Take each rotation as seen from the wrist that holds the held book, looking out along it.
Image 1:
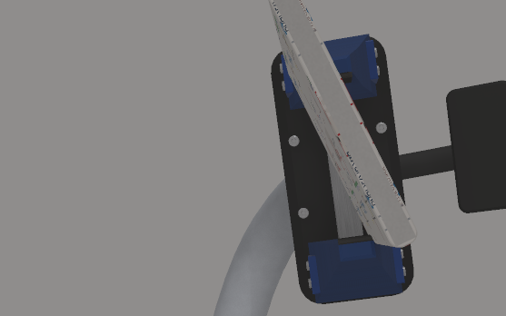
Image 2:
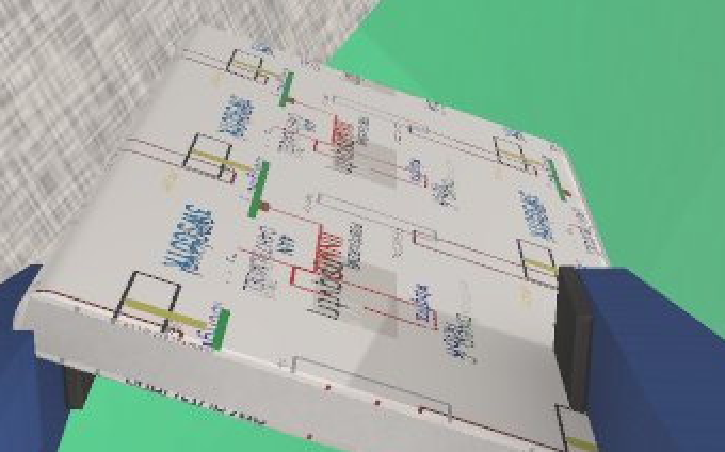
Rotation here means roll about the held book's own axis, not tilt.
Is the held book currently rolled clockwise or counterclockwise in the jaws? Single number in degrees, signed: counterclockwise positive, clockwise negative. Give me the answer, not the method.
-18.5
